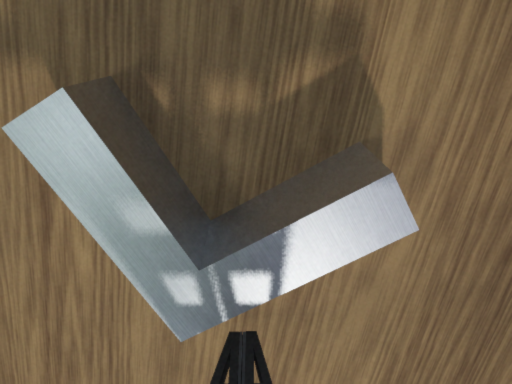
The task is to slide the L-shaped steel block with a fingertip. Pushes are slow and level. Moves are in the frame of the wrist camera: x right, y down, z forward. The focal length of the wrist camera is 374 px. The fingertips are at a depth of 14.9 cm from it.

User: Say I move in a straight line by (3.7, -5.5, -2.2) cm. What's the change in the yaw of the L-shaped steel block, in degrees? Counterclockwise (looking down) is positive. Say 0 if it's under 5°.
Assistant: 16

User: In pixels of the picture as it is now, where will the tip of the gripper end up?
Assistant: (349, 198)

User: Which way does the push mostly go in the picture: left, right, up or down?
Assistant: up

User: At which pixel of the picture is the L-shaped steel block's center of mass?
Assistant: (213, 215)
